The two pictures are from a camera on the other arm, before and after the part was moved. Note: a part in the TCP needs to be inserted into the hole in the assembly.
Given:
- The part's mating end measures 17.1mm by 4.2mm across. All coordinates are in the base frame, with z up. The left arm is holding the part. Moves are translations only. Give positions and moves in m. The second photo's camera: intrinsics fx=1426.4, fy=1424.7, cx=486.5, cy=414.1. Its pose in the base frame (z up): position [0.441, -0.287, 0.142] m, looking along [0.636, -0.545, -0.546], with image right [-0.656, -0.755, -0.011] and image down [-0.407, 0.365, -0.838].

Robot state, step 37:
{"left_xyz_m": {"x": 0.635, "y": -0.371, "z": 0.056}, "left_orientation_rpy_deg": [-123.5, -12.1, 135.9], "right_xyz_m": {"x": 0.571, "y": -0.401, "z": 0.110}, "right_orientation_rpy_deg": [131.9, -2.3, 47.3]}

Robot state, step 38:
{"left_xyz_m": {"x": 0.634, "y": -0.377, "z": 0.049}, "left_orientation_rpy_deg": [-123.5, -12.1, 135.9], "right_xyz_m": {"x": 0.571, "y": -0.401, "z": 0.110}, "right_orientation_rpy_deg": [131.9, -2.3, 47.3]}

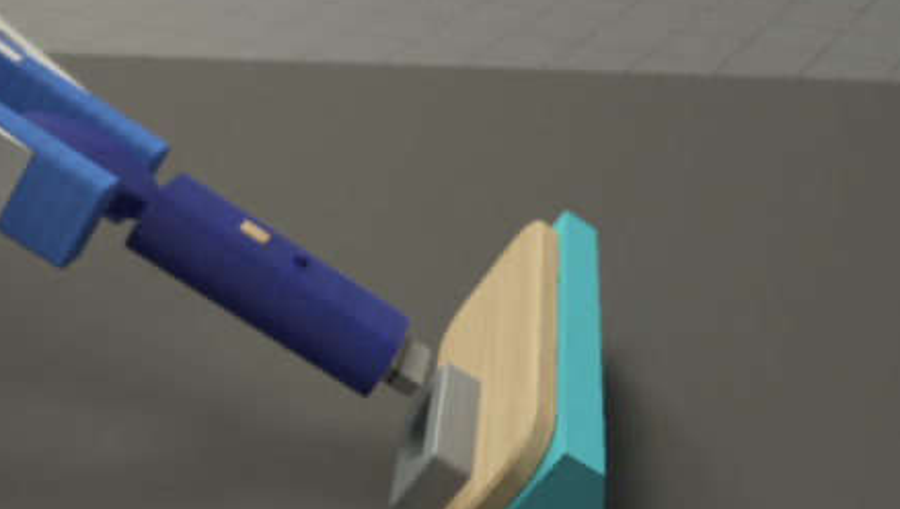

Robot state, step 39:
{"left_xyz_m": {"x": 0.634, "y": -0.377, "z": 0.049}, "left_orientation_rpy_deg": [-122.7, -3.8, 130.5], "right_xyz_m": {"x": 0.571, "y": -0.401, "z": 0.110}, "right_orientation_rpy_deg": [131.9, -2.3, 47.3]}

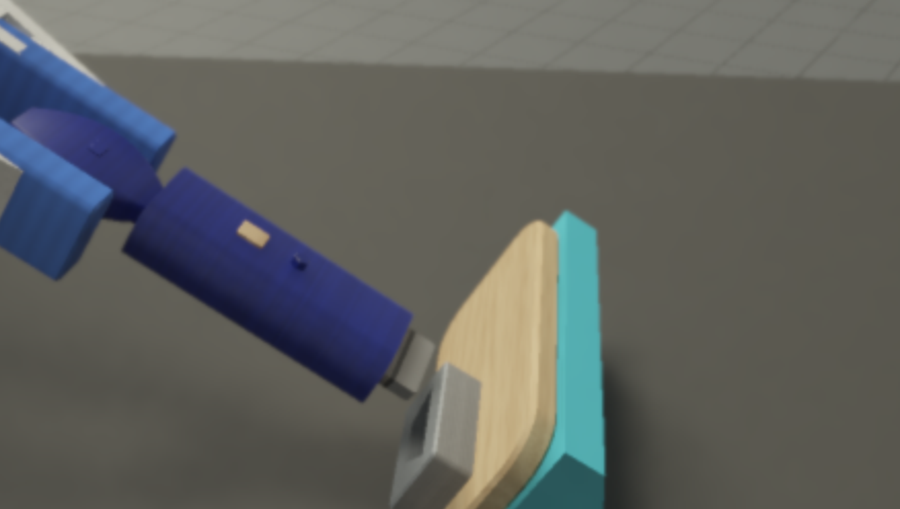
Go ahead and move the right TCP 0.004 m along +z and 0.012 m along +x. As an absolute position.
{"x": 0.583, "y": -0.401, "z": 0.114}
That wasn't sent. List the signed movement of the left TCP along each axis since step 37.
{"x": -0.001, "y": -0.006, "z": -0.007}
